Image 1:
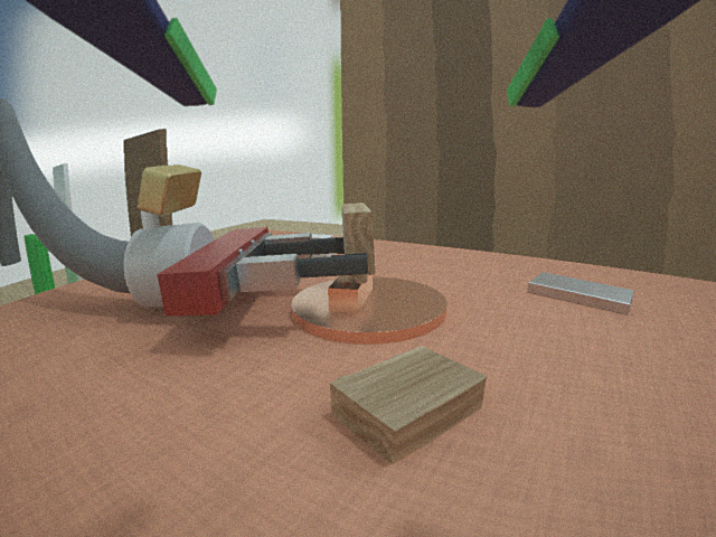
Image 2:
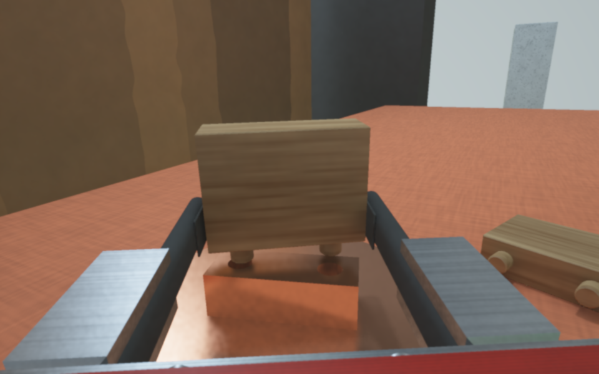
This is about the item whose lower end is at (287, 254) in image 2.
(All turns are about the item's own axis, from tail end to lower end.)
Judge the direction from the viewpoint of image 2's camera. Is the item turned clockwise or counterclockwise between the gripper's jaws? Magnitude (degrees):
4 degrees counterclockwise
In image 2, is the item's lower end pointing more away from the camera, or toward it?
away
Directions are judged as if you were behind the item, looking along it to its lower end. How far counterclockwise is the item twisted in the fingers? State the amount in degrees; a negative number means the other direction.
4
